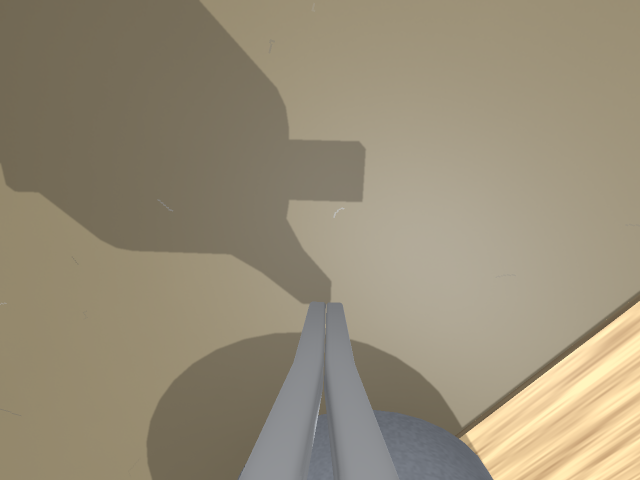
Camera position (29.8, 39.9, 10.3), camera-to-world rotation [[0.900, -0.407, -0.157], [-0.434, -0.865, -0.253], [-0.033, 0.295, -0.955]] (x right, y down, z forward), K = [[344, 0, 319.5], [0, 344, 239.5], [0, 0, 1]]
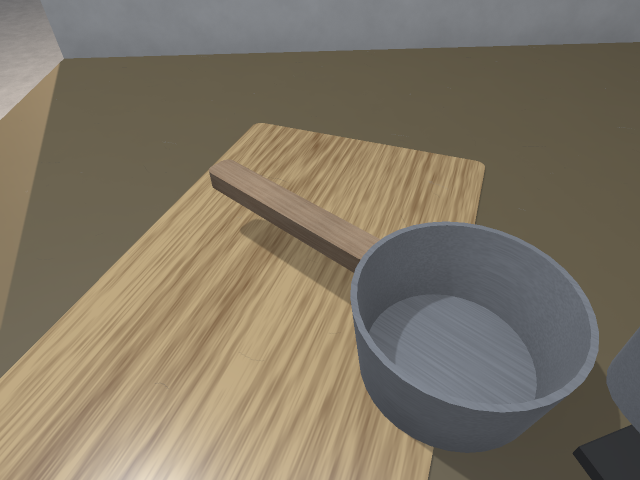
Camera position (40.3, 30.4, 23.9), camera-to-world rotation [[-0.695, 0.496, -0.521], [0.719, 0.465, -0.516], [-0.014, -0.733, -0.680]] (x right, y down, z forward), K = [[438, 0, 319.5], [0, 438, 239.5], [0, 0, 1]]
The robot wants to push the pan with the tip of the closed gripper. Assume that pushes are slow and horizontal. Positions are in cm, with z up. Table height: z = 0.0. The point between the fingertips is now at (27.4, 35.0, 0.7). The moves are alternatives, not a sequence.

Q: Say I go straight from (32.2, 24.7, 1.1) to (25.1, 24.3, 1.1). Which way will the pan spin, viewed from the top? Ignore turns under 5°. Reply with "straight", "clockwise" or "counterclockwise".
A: straight

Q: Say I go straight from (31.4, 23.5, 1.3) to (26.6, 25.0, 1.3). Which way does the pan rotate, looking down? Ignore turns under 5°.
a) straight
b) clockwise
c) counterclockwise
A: c

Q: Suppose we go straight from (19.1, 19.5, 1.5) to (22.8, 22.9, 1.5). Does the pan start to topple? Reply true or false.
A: false

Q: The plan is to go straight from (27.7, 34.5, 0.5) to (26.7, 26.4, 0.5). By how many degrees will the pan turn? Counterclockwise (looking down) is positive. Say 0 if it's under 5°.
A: -6

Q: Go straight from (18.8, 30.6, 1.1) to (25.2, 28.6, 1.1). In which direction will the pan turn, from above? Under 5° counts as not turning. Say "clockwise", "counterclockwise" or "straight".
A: clockwise

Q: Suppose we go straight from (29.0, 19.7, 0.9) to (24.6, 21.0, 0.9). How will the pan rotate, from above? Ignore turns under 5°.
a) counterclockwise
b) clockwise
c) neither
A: b

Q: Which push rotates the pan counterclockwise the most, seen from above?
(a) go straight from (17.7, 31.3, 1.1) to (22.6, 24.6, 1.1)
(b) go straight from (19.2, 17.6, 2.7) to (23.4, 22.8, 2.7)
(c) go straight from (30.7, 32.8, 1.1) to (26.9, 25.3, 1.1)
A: (a)

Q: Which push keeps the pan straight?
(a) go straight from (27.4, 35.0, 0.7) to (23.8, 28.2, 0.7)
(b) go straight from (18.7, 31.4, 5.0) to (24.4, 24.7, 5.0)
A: (b)
